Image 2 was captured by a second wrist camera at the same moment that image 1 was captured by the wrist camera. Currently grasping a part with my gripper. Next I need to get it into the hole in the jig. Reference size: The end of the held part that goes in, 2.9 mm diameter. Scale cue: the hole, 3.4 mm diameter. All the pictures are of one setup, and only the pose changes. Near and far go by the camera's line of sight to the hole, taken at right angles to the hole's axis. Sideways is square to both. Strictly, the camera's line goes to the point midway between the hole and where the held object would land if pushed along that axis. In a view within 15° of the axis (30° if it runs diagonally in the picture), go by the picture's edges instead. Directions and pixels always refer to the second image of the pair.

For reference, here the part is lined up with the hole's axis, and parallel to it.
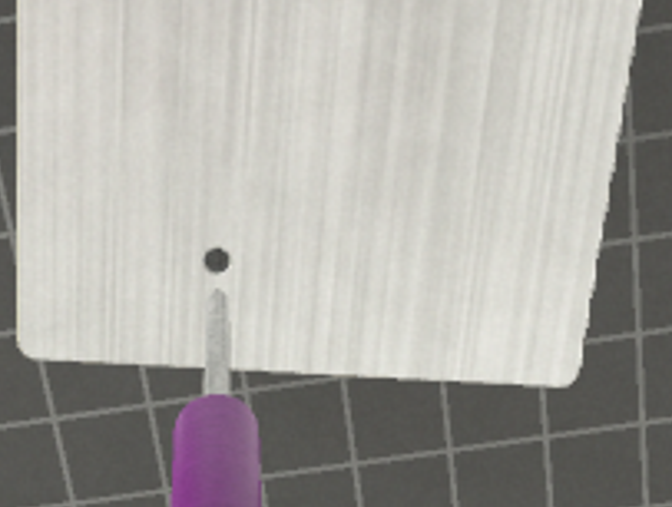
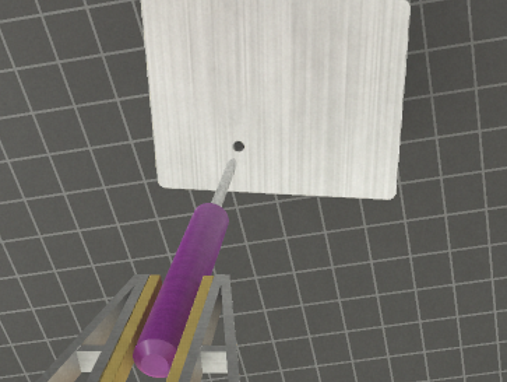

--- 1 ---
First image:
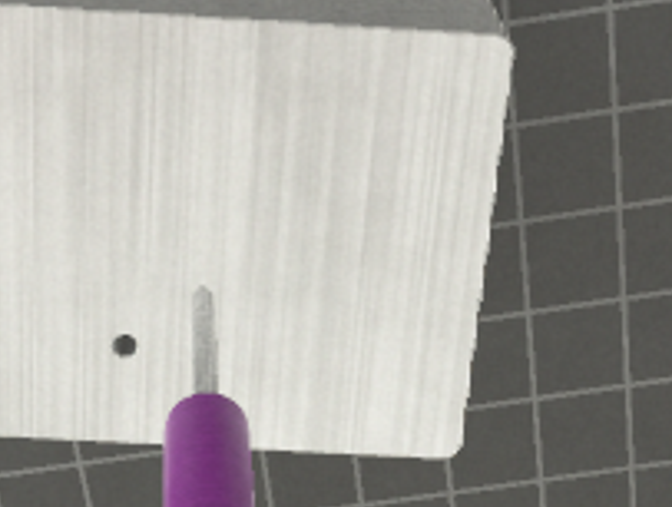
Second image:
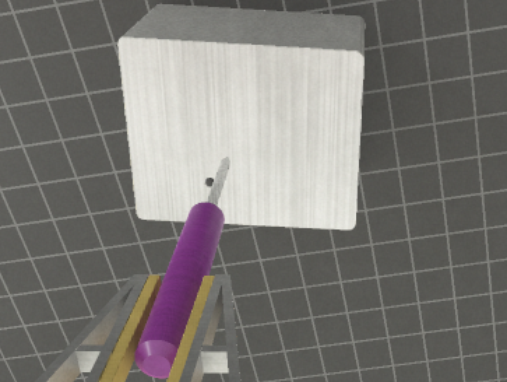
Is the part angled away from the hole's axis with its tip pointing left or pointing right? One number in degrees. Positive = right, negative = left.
-1

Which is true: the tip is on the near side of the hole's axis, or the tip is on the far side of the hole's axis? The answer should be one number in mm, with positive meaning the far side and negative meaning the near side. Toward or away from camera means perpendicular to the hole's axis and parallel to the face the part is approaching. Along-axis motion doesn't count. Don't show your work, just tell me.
-22

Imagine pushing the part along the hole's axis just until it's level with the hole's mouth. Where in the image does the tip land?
(238, 129)

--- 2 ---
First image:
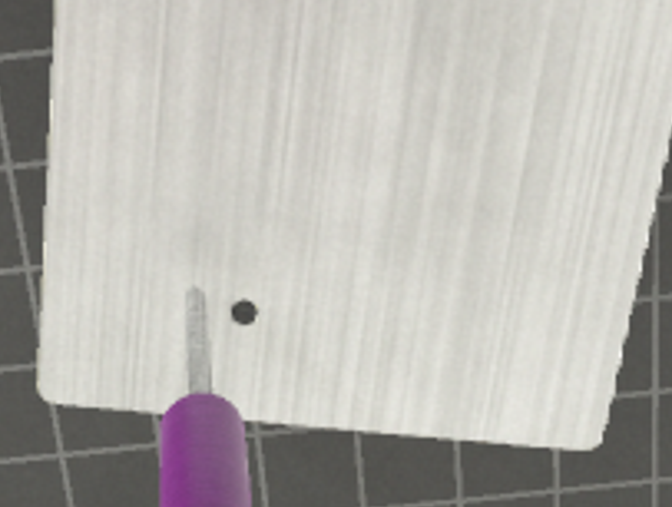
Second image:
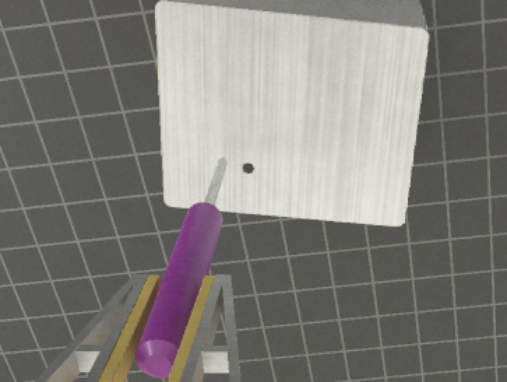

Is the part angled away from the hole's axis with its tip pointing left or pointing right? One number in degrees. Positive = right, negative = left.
-2

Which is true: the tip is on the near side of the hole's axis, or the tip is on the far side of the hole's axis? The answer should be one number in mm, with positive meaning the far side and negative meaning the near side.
-2

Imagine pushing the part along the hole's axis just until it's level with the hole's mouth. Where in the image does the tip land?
(225, 153)
